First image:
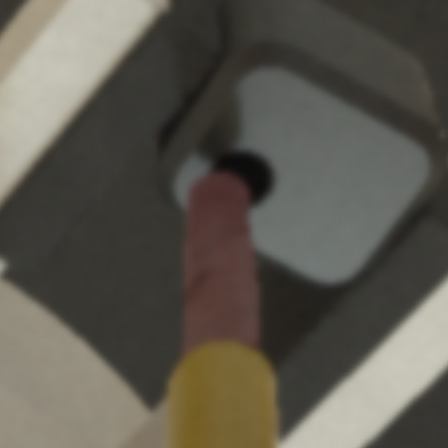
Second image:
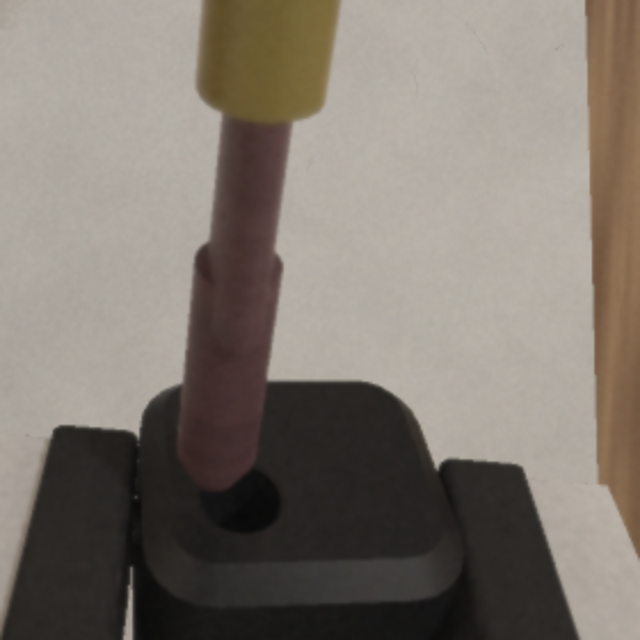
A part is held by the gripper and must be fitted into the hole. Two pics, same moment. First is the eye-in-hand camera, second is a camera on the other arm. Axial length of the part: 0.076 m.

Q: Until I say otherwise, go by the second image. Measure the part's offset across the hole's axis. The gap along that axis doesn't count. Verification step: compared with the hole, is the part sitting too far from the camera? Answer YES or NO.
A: NO
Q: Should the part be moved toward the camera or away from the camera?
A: away from the camera
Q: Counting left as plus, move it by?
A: -2 mm
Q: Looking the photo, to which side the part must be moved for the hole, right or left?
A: Right
